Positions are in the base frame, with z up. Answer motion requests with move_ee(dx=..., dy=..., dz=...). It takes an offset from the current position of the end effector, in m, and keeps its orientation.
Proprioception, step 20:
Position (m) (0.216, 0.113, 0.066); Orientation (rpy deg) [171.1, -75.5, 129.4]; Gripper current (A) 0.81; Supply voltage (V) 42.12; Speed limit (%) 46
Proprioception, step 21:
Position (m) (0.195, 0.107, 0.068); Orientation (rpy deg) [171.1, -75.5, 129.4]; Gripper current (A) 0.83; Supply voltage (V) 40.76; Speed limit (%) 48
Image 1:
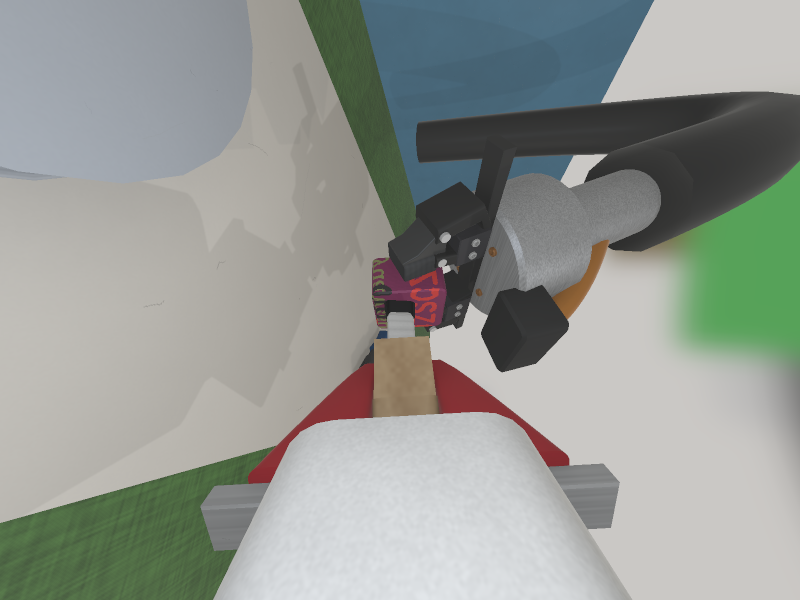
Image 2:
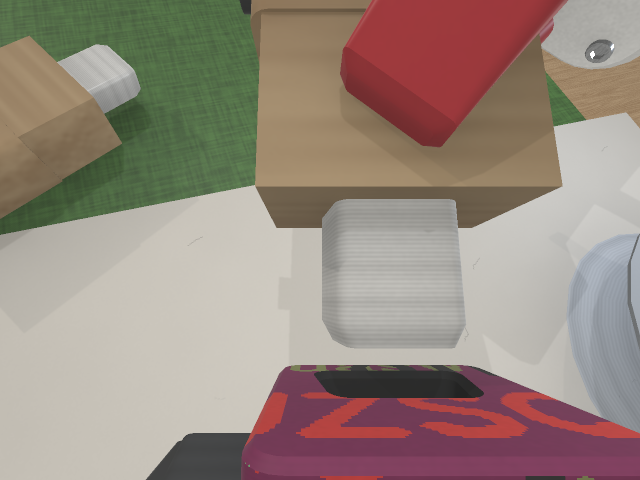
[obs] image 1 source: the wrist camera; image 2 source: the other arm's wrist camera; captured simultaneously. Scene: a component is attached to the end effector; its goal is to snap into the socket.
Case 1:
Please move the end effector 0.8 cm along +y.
move_ee(dx=0.000, dy=0.008, dz=0.000)
